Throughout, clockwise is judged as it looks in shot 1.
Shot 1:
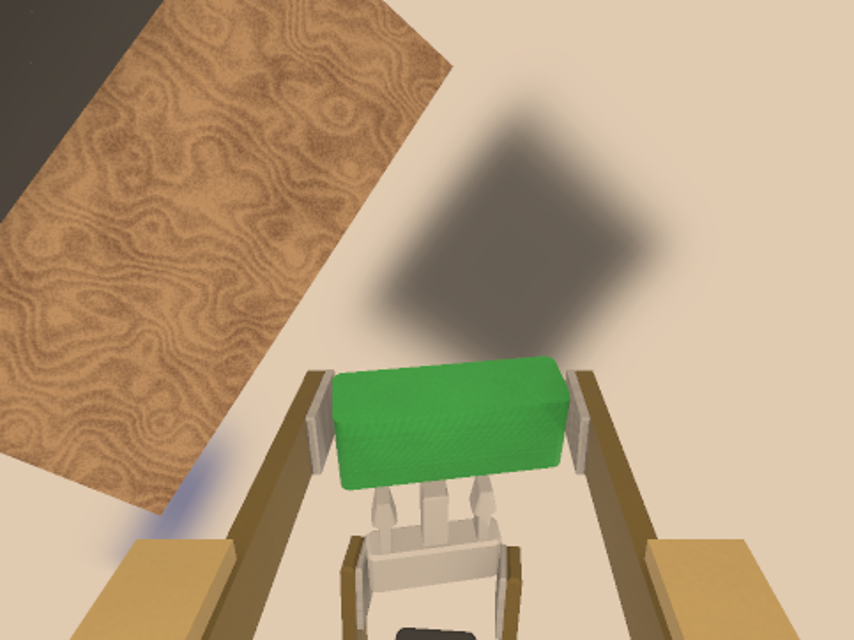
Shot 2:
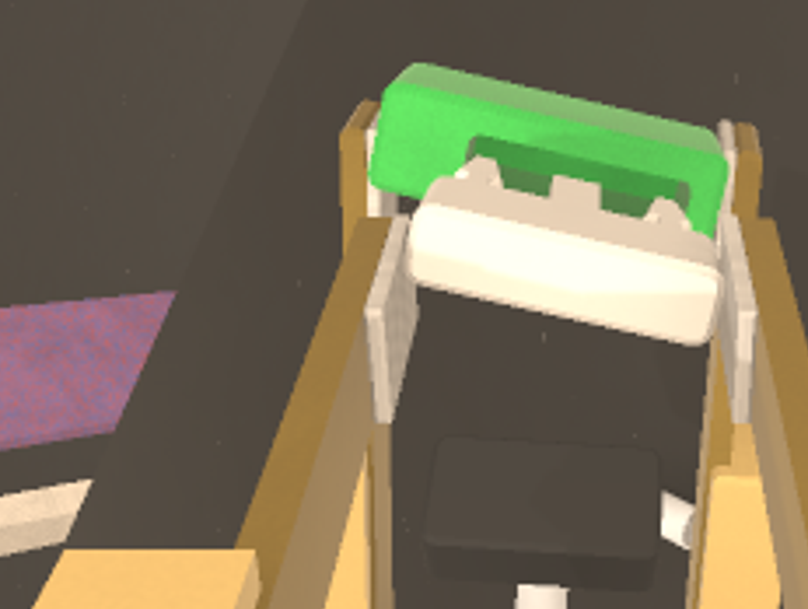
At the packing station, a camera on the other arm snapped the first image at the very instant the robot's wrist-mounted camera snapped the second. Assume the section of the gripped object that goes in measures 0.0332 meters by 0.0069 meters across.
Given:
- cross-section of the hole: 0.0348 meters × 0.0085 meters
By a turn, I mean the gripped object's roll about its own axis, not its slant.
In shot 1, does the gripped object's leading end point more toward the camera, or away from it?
toward

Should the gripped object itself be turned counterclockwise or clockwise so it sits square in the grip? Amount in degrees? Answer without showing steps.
clockwise, 13 degrees

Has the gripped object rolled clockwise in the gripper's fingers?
no
